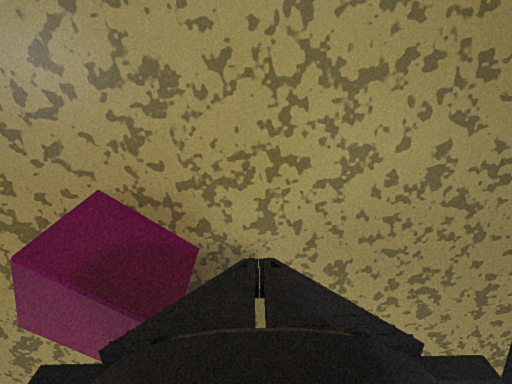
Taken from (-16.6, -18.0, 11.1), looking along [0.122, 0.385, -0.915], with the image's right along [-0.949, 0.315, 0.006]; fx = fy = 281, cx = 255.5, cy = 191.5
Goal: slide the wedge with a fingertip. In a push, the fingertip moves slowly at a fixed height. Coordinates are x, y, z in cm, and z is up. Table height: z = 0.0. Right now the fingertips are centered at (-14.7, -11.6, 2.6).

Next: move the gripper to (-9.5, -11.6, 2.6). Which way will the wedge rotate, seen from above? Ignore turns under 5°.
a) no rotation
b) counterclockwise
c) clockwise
a
